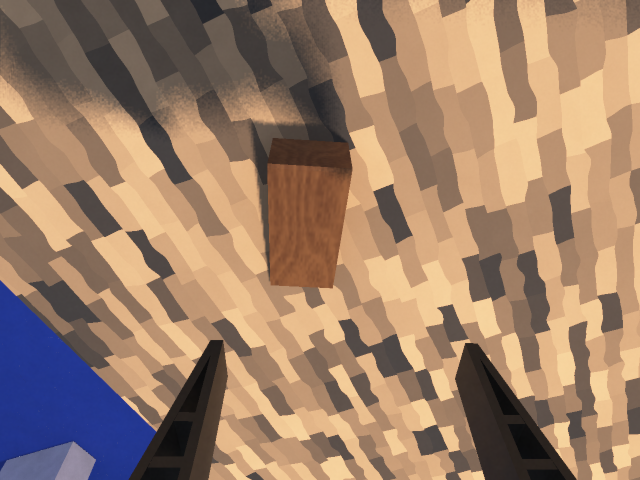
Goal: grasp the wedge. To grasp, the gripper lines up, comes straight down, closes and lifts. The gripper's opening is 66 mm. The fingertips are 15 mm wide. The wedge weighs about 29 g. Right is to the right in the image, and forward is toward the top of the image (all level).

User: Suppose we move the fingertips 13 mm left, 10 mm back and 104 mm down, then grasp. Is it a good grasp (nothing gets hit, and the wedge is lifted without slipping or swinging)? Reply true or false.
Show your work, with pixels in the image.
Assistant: Open fingertips: (236, 208) and (372, 210)
Their height above the table: 10 mm
Way in: clear.
The fingers overlap it by 12 mm from their tips.
Width at the pads: 35 mm
Once gripped, the pads press on it head-on.
Weight: about 29 g
Center of mass: (306, 209), 0 mm horizontally from the middle of where it's gripped
The pads can hold that.
Answer: true

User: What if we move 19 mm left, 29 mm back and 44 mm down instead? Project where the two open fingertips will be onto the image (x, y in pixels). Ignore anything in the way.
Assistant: (204, 324) and (371, 326)

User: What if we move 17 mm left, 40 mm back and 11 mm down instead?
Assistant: (194, 414) and (383, 416)

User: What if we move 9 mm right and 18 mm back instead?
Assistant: (262, 398) and (479, 400)

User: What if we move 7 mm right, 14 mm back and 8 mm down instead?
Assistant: (257, 369) and (467, 372)

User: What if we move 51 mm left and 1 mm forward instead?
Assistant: (41, 356) and (279, 359)

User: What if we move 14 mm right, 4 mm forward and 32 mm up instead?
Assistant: (264, 459) and (566, 461)

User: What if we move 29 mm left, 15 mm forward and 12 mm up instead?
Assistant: (86, 352) and (362, 355)

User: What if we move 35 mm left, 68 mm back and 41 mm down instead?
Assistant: (178, 394) and (329, 396)
